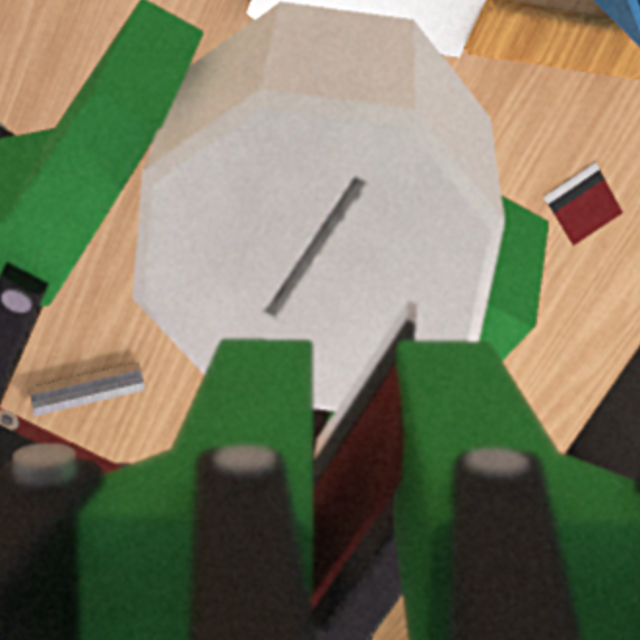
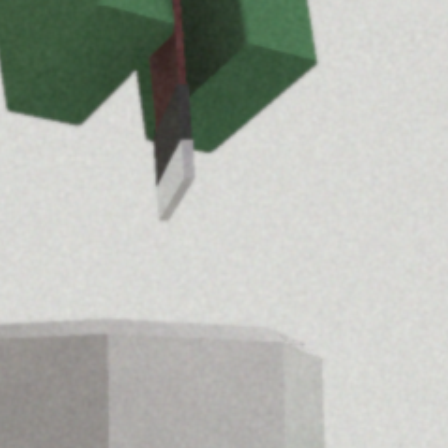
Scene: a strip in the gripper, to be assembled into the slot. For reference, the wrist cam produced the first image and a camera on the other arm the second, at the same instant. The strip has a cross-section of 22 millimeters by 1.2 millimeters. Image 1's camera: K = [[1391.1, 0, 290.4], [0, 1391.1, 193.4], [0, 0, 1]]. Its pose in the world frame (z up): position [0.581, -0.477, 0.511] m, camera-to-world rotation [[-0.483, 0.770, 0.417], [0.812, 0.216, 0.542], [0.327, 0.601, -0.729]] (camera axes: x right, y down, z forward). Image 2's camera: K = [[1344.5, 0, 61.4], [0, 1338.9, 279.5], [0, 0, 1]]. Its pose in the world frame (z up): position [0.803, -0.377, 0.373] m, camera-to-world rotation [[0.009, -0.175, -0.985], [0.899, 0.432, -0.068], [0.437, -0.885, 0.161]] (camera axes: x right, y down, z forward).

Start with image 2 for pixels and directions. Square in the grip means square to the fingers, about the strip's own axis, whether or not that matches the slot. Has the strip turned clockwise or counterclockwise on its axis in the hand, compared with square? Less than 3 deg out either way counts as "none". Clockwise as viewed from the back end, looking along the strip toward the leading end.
clockwise
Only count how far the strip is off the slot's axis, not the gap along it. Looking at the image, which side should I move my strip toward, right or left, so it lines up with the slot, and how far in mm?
Left, 9.7 mm
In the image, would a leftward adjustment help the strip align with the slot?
Yes
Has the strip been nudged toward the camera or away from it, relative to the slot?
Toward it
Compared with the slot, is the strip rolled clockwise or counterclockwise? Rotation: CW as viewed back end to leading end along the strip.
counterclockwise
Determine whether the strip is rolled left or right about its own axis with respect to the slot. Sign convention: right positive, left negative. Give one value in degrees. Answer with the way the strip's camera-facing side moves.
2.7
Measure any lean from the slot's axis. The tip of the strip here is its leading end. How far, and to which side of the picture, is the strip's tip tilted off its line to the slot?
3.2° to the right
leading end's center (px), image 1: [365, 374]
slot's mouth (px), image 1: [313, 250]
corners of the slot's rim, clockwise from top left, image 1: [354, 177], [366, 183], [274, 318], [263, 312]
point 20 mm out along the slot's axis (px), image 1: [303, 340]
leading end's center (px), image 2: [175, 201]
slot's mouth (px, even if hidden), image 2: [88, 346]
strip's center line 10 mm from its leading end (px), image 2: [169, 113]
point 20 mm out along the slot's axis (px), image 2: [88, 169]
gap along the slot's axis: 15.8 mm
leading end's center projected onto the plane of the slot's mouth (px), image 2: [177, 343]
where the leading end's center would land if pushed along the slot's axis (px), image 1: [368, 300]
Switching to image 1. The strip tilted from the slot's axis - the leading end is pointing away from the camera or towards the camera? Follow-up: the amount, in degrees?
1.5 deg away
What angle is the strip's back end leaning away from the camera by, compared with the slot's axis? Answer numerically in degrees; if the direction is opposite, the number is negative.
-1.5
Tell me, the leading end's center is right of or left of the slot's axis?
right
